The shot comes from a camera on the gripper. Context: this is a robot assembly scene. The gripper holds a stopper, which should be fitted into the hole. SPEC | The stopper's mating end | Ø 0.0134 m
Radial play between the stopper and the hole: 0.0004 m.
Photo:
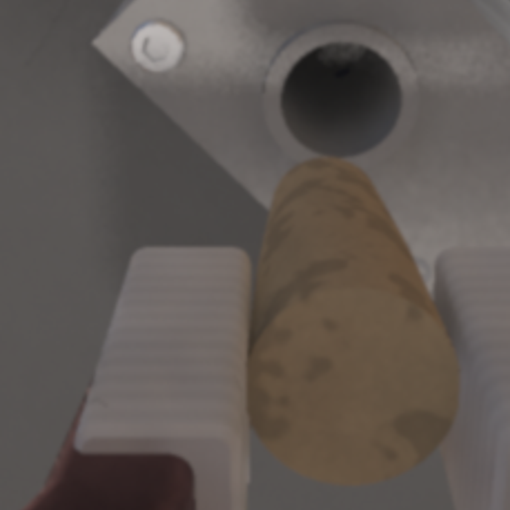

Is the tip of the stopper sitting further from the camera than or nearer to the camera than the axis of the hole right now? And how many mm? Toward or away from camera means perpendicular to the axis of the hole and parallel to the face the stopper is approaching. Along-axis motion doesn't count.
6.2 mm further
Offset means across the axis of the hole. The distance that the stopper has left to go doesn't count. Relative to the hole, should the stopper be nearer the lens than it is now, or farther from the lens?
Nearer
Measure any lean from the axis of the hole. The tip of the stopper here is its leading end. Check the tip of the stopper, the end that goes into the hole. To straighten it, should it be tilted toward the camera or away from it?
Toward the camera
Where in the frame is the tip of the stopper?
[325, 208]
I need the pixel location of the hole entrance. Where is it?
[341, 101]
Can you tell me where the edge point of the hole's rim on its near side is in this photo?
[332, 42]
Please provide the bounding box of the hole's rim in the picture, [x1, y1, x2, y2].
[280, 42, 402, 157]
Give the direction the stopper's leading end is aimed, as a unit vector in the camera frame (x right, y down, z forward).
[0.00, -0.24, 0.97]
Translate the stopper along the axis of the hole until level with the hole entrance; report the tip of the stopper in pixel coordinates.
[318, 154]
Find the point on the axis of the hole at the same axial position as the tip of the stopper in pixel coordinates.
[351, 148]
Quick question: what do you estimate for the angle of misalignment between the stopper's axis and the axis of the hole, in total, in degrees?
6
